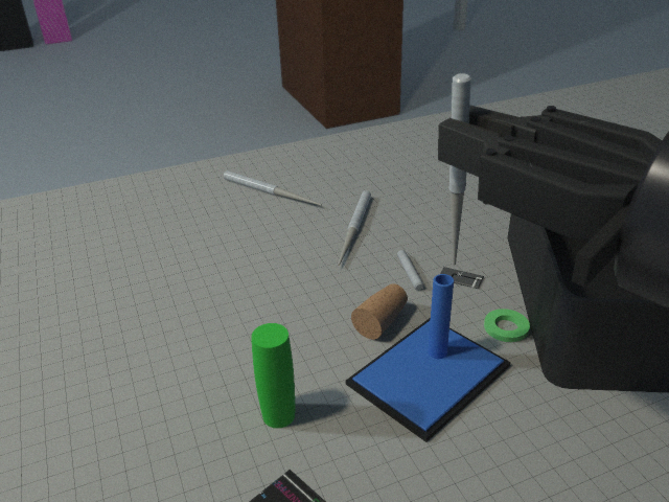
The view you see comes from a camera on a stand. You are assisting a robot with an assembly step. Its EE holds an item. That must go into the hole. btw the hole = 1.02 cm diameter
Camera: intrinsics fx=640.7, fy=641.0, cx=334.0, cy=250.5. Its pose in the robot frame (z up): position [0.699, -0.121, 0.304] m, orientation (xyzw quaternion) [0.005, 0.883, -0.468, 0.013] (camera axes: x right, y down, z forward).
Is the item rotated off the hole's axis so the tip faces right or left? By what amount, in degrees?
2° right

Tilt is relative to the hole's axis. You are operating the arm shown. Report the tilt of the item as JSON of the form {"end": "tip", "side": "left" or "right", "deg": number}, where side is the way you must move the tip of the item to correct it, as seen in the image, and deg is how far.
{"end": "tip", "side": "left", "deg": 2}

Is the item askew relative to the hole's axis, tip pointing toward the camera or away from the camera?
Away

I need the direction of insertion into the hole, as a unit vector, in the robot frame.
[0.00, 0.00, -1.00]

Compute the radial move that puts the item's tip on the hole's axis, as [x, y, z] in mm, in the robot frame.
[5.7, -0.2, 0.0]
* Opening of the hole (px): (443, 279)
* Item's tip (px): (454, 264)
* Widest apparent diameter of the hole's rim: 17 px
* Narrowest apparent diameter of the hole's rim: 10 px
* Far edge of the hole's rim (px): (444, 274)
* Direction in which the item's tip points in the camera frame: [0.08, 0.79, 0.61]

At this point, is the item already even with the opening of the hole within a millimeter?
No
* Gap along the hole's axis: 12 mm
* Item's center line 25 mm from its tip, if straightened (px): (457, 229)
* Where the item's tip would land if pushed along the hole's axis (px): (453, 279)
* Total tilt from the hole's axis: 5°
